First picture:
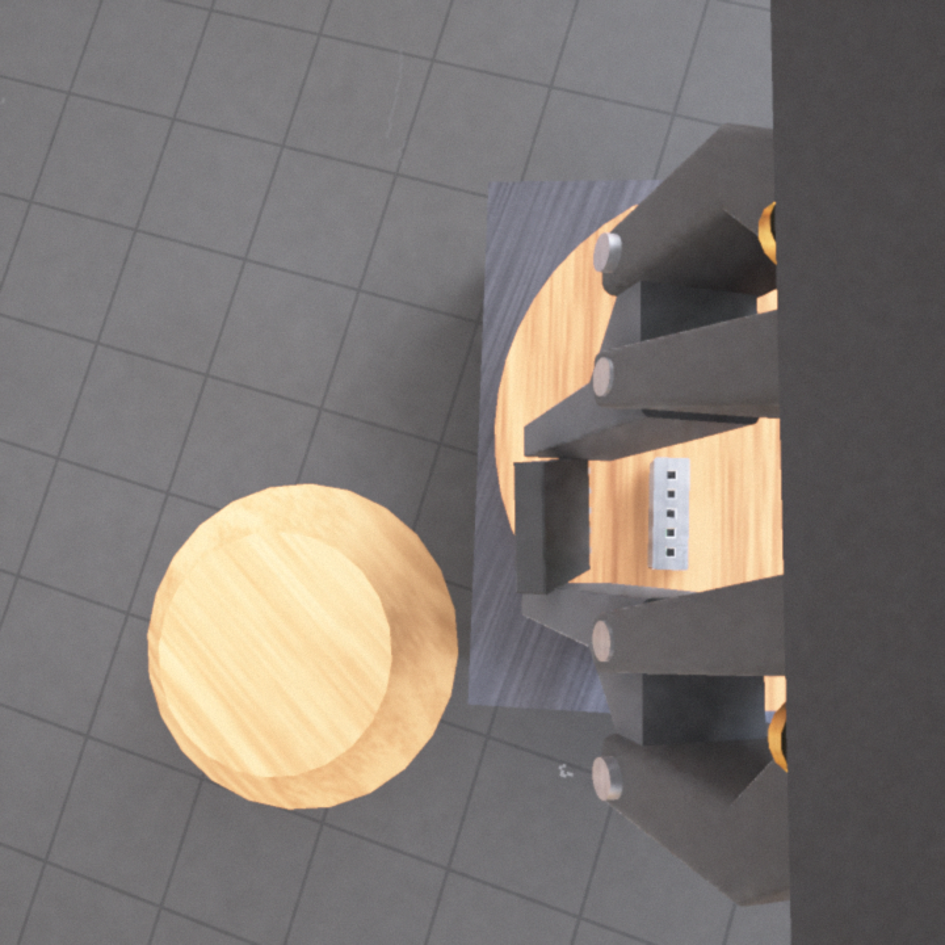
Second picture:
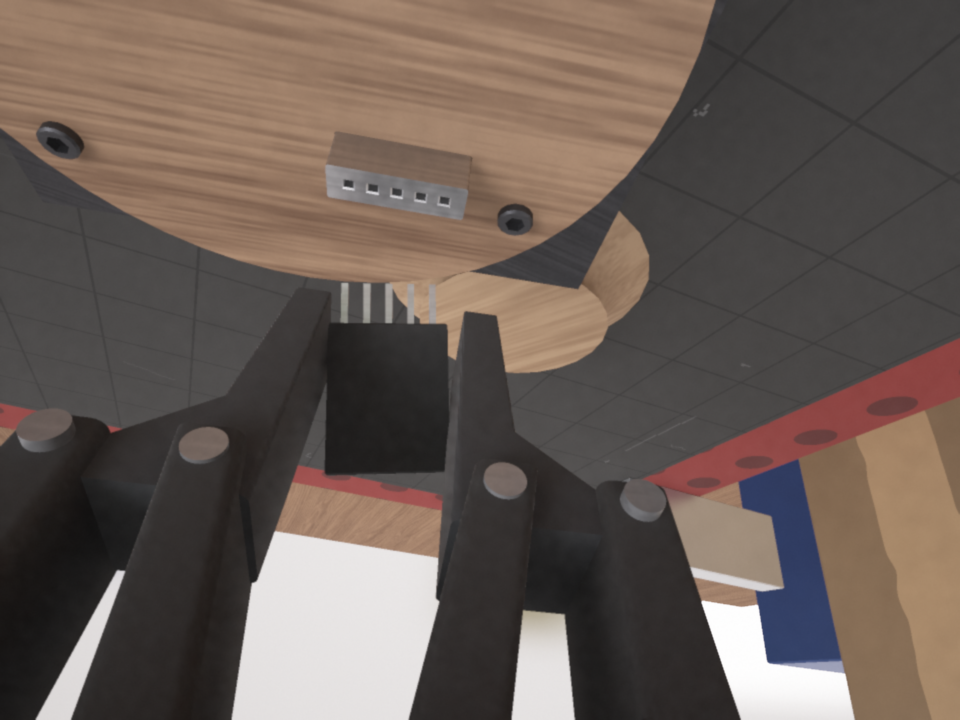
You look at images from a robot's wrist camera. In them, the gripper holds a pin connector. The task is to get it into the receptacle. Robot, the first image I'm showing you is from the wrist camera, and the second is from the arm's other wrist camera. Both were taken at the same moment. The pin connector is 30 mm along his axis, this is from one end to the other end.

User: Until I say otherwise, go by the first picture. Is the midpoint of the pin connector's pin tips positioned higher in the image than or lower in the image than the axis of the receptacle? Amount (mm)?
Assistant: 0 mm
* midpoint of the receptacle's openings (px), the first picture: (671, 513)
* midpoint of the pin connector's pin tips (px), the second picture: (389, 284)
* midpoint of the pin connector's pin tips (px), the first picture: (588, 510)
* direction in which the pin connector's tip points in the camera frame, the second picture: [-0.03, -0.98, 0.20]
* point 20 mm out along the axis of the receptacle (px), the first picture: (690, 506)
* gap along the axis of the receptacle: 5 mm
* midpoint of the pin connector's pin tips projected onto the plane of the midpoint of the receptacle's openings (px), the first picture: (587, 511)
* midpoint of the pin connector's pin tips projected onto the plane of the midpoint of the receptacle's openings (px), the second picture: (393, 259)
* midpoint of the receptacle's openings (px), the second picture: (396, 193)
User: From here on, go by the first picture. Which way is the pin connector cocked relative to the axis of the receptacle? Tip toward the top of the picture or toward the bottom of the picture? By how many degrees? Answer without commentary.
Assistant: 8° up
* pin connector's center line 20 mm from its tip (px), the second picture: (388, 407)
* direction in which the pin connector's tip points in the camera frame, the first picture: [0.41, -0.05, 0.91]
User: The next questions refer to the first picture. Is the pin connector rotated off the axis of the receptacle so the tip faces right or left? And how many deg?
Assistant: 18° right
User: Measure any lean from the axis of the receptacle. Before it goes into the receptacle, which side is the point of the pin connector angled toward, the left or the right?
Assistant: It's angled toward the right.
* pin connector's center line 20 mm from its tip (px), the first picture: (552, 521)
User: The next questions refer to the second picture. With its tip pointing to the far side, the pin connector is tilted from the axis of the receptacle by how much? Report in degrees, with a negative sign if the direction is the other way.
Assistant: -17
